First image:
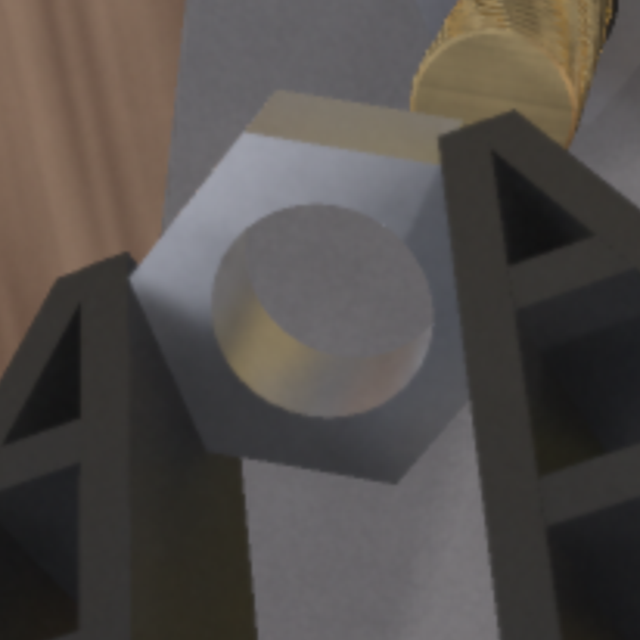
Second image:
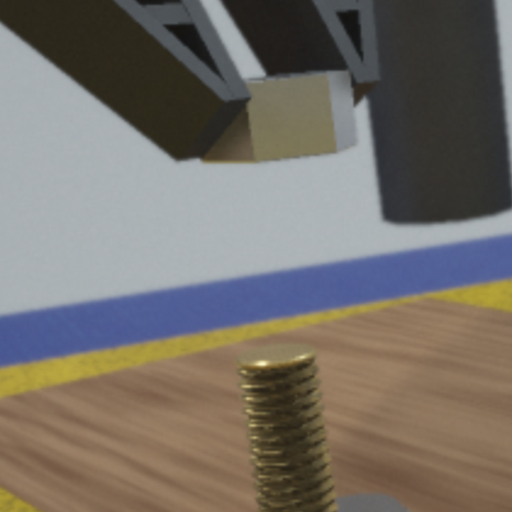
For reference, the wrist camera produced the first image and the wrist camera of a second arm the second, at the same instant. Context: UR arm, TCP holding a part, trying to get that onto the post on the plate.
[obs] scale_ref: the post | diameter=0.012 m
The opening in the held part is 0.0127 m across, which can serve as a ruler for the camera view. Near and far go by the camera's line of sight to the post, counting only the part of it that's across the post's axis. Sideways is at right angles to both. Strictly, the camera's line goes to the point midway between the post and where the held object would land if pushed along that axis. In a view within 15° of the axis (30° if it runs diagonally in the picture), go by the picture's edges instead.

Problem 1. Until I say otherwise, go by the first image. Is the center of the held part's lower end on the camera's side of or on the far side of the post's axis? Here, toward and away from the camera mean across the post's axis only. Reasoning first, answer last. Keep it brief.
The first image: leading end at (349, 257), post at (492, 111)
The second image: leading end at (281, 153), post at (275, 352)
Let g be the gap along the axis, d the offset away from the first image's camera, and s the offset to the right in the first image
s ≈ -4.2 mm
In the first image it looks 11.4 mm out along the axis: 0.27 g + 0.96 d + 0.04 s = 11.4
In the second image it looks 27.0 mm out along the axis: 0.98 g + 0.22 d + 0.02 s = 27.0
Solving: g = 26.6 mm, d = 4.6 mm
=> Far side
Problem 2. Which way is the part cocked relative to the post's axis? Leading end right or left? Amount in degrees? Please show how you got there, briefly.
Leading end at (349, 257)
10 mm back along its center line: (322, 310)
If it were straight, that would be at (322, 310)
The difference has a component of 0.0 px left
At about 17.78 px/mm, that's 0.0 / 17.78 = 0.0 mm
Its rear end leans asin(0.0 / 10) = 0° that way
=> 0 degrees
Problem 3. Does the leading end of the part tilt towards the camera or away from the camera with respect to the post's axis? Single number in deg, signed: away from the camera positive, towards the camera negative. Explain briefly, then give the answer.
If it were straight, the part would be seen about 20° from end-on
It's seen about 20° from end-on
Its rear end leans 20 - 20 = 0°
=> 0
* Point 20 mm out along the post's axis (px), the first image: (458, 192)
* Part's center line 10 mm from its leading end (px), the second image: (271, 79)
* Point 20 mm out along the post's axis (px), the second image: (254, 210)
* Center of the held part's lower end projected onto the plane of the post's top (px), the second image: (306, 342)
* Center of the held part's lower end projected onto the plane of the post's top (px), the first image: (410, 141)
